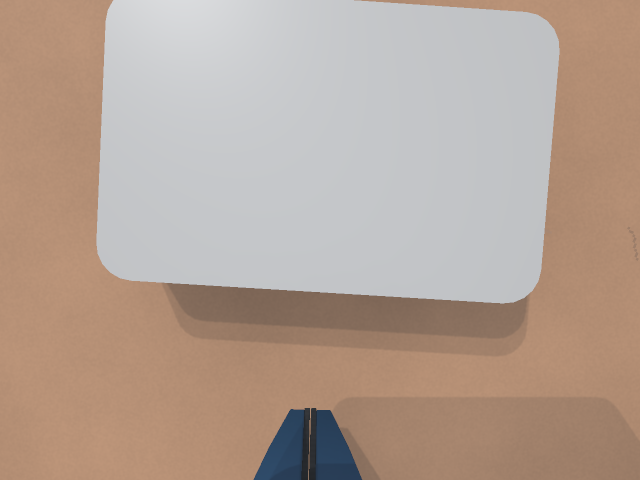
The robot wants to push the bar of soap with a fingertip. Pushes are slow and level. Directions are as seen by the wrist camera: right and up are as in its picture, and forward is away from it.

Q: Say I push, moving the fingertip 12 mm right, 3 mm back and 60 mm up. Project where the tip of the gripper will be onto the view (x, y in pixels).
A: [365, 151]

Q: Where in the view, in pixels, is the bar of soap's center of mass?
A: [325, 156]

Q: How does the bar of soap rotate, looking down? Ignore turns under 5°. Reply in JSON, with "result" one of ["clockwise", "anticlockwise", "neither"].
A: {"result": "anticlockwise"}
